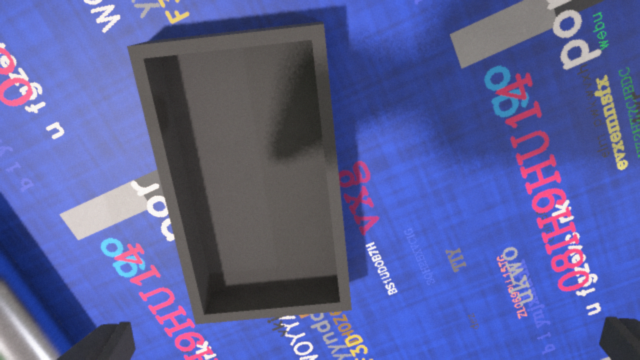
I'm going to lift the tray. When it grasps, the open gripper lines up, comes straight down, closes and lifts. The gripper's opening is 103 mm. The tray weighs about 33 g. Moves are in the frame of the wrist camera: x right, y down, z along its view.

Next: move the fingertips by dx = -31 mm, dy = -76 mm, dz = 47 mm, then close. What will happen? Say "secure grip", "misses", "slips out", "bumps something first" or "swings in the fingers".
secure grip
